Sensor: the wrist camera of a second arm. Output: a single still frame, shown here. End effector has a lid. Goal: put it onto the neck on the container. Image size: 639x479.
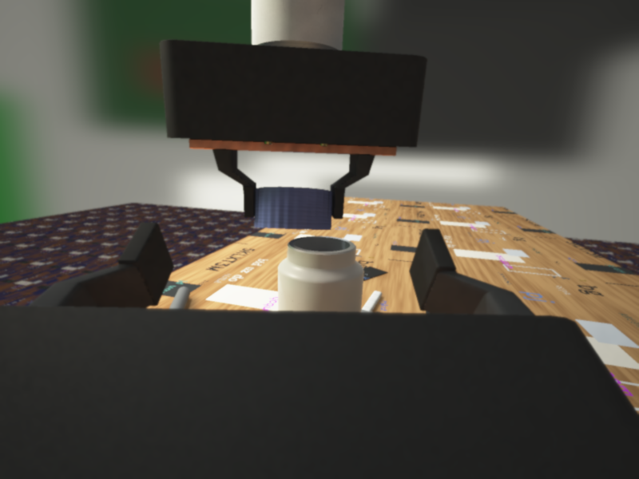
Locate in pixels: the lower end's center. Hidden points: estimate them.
(293, 228)

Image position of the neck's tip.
(321, 243)

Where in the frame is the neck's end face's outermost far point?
(320, 236)

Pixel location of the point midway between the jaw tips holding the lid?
(293, 214)

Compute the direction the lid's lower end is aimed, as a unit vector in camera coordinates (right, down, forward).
[-0.03, 1.00, 0.05]

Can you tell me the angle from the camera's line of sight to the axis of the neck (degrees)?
75

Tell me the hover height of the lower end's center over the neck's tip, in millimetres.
9.4

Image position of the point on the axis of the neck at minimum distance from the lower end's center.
(322, 230)

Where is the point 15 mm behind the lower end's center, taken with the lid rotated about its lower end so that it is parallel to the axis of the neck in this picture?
(293, 207)

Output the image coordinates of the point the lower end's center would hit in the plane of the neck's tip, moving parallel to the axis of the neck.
(292, 241)

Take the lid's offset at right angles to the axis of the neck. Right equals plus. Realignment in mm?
20.7 mm

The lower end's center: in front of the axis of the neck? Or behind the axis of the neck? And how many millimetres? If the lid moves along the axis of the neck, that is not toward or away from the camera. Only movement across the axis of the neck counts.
Can't tell exactly from this view: probably between 4.0 mm in front and 8.0 mm behind. A closer look or another angle would help.

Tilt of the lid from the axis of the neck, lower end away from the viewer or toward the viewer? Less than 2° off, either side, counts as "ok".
toward

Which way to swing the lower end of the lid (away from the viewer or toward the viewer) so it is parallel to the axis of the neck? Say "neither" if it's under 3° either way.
away
